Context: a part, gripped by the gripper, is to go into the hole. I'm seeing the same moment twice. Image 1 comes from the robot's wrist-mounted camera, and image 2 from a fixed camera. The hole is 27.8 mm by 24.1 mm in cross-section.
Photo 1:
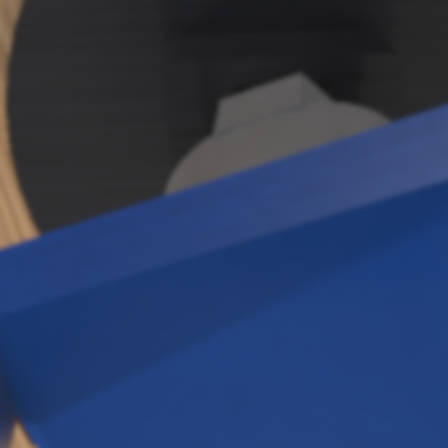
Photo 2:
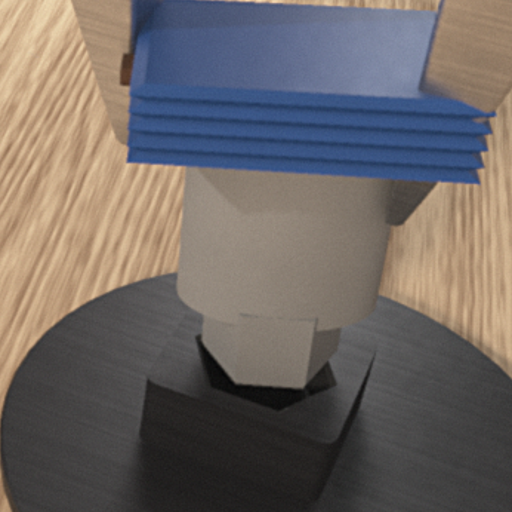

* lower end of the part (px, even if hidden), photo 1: [283, 149]
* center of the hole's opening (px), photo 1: [283, 158]
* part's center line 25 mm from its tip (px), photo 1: [283, 212]
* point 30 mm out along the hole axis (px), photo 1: [298, 239]
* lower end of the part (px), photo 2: [268, 350]
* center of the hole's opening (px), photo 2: [265, 360]
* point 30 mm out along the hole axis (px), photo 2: [292, 237]
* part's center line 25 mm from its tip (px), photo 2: [282, 246]
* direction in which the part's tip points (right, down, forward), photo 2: [0.00, 0.76, 0.64]
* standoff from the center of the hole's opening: 1 mm
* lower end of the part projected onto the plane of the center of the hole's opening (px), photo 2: [267, 353]
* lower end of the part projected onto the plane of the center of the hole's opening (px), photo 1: [283, 146]
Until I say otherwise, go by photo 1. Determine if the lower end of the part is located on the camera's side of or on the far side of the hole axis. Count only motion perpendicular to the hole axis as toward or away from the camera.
camera's side
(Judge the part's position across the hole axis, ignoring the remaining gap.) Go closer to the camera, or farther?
Farther.
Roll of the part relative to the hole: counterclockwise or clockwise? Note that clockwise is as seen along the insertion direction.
counterclockwise
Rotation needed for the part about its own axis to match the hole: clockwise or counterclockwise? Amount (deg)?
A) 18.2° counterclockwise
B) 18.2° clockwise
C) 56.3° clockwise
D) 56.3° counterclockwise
B
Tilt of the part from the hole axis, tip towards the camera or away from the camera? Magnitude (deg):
0.9° away
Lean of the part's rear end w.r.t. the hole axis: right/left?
left
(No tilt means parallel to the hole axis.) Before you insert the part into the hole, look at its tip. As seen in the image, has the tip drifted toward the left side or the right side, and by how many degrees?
The right side, 4.0 degrees
